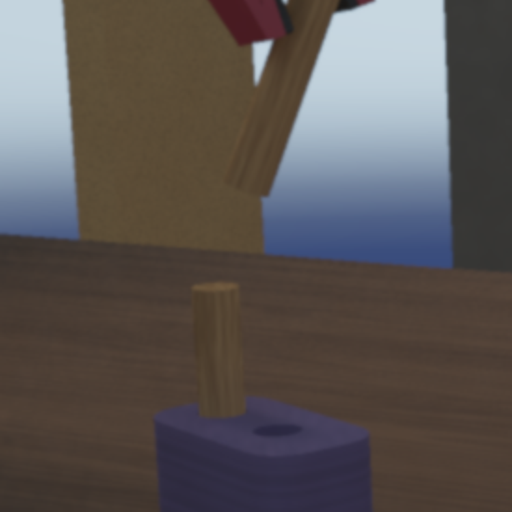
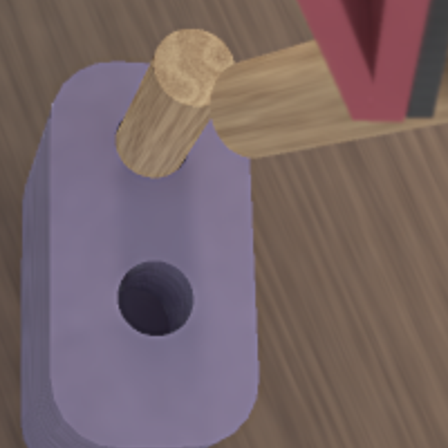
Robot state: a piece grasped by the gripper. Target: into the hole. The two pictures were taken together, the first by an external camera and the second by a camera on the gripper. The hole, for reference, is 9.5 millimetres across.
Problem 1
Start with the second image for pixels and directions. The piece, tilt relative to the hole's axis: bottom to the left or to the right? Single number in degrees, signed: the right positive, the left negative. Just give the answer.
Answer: -20

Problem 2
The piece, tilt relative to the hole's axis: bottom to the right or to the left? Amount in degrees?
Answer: 20 degrees left

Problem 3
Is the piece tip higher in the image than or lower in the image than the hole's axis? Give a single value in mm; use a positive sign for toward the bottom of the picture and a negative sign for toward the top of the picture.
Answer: -7.9

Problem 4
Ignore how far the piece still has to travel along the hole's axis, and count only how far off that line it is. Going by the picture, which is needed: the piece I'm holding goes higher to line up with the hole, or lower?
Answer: lower

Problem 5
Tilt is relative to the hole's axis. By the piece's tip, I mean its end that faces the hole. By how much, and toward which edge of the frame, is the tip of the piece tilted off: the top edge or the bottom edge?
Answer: 9° toward the top edge
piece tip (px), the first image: [245, 189]
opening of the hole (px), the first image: [277, 430]
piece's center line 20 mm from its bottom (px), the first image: [280, 91]
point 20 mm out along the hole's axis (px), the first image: [272, 329]
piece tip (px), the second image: [251, 109]
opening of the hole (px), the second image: [155, 298]
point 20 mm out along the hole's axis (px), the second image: [189, 258]
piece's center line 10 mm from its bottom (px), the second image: [313, 94]
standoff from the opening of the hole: 46.4 mm
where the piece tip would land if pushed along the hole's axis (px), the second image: [159, 236]
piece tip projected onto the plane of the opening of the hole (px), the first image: [258, 422]
